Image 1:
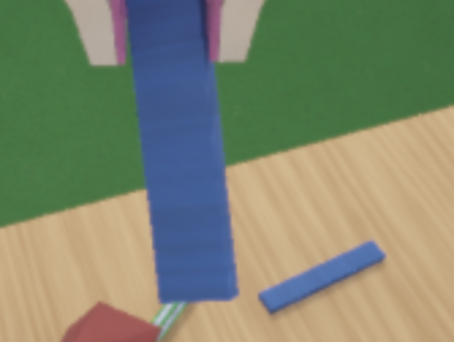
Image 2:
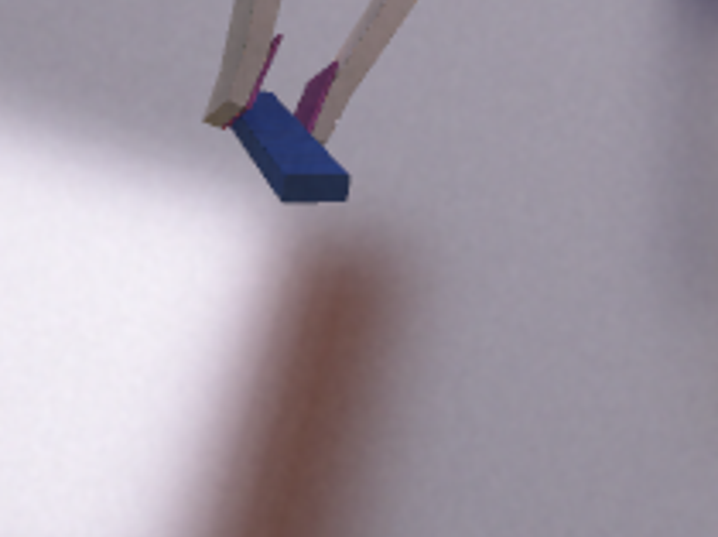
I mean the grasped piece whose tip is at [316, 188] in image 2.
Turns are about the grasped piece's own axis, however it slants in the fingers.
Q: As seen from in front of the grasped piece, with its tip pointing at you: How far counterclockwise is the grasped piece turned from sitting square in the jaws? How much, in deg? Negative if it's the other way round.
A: 20

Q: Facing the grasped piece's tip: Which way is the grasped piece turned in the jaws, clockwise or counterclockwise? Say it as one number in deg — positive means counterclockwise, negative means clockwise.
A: 20

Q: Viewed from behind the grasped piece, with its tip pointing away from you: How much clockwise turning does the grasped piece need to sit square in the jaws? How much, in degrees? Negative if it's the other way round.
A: -20

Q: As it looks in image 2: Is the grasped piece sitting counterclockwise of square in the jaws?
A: yes
